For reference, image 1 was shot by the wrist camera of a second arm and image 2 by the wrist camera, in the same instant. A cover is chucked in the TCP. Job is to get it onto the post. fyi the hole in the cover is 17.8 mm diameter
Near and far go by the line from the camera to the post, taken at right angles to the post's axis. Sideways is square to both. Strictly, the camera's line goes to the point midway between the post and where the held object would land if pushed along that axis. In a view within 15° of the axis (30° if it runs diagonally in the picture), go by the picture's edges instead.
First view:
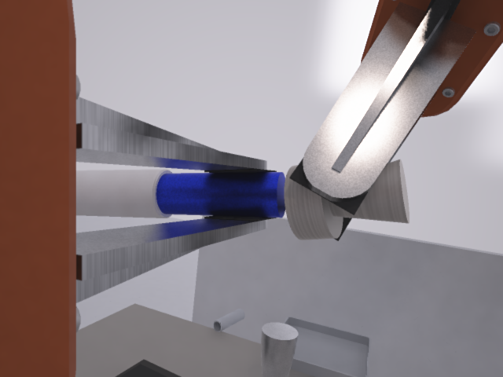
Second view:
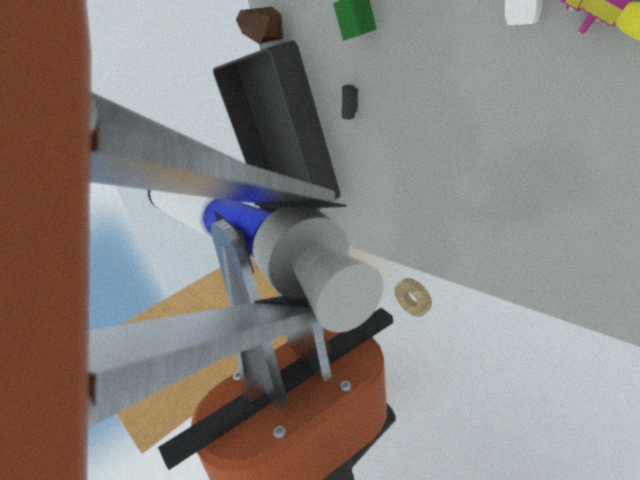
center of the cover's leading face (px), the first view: (298, 202)
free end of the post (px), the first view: (282, 194)
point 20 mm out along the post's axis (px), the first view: (339, 195)
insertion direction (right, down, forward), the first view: [-0.95, 0.00, 0.30]
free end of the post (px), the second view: (275, 240)
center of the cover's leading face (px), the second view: (292, 242)
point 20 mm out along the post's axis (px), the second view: (308, 254)
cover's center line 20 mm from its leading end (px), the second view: (323, 272)
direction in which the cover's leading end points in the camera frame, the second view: [-0.47, -0.41, 0.78]
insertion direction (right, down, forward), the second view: [-0.54, -0.20, 0.81]
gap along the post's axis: 6.0 mm
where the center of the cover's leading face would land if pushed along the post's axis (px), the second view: (283, 238)
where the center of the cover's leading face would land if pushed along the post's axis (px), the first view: (281, 202)

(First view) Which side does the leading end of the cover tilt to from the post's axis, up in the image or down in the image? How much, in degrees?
7 degrees down

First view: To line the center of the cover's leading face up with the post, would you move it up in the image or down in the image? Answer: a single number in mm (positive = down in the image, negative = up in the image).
-2.7

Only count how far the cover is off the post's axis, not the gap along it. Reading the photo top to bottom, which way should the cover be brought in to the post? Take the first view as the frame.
Toward the top

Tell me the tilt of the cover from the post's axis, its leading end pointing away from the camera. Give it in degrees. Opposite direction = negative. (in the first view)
11

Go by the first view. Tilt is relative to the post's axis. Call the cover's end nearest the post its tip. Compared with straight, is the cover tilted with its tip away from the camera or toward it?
It's tilted with its tip away from the camera.

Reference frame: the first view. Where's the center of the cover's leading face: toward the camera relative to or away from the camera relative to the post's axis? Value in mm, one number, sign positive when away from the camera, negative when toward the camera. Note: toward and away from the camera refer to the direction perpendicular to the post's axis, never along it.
-0.5

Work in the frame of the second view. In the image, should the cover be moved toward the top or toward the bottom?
Bottom

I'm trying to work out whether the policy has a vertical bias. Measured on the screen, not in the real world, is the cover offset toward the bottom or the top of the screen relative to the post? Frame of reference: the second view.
Top
